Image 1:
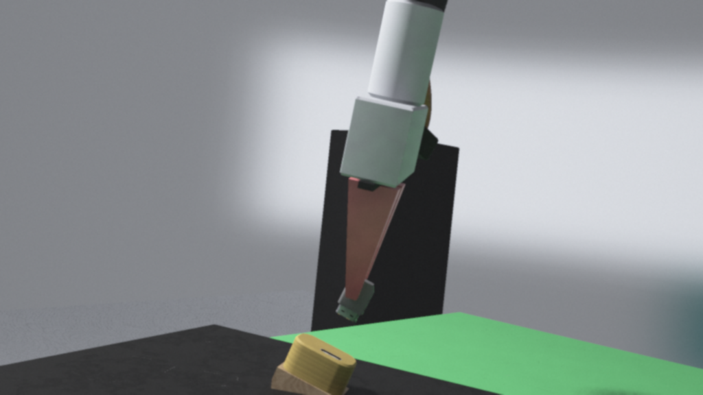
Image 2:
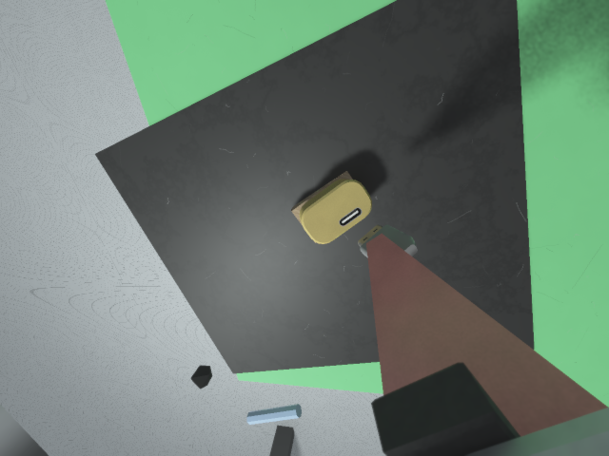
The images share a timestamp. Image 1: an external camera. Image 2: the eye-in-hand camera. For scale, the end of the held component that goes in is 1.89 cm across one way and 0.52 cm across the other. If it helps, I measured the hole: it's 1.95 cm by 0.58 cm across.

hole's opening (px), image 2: [350, 217]
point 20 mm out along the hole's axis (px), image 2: [357, 222]
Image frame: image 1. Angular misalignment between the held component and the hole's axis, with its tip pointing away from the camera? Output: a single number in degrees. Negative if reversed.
+8
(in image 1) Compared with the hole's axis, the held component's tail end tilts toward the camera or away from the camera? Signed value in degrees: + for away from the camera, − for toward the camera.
-8
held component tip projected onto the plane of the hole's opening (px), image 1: [328, 355]
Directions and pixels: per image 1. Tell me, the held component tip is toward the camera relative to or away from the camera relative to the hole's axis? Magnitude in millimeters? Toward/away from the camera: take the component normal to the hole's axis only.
toward, 6 mm
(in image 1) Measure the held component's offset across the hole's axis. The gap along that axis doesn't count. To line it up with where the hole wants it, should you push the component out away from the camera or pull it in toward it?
Push out
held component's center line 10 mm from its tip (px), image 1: [350, 306]
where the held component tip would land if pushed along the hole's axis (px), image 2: [353, 223]
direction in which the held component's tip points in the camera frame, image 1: [-0.43, 0.87, 0.23]
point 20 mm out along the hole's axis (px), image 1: [340, 333]
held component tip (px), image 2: [369, 235]
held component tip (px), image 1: [345, 316]
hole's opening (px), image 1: [330, 354]
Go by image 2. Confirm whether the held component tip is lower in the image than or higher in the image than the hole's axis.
lower
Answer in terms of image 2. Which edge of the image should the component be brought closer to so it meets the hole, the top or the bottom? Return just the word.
top
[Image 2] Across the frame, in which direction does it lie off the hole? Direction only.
right
